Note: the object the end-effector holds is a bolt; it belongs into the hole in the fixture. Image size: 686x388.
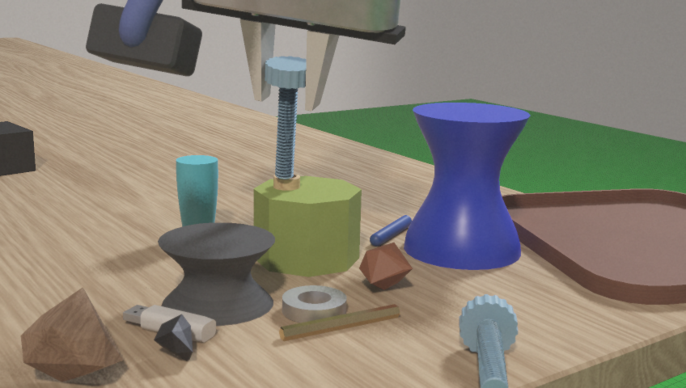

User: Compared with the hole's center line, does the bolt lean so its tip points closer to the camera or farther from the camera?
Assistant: Farther

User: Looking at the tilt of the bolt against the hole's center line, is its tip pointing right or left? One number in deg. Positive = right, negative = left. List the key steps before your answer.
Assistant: Tip at (284, 175)
50 mm back along its center line: (287, 101)
If it were straight, that would be at (284, 96)
The difference has a component of 3.1 px right
At about 1.64 px/mm, that's 3.1 / 1.64 = 1.9 mm
Its top leans asin(1.9 / 50) = 2° that way, so its tip points left
=> -2
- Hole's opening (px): (286, 176)
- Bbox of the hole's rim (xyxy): [277, 173, 296, 178]
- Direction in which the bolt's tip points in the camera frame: [-0.08, 0.89, 0.45]
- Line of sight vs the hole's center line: 76°
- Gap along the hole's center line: 2.1 mm
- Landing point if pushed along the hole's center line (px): (284, 178)
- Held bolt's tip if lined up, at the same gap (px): (286, 172)
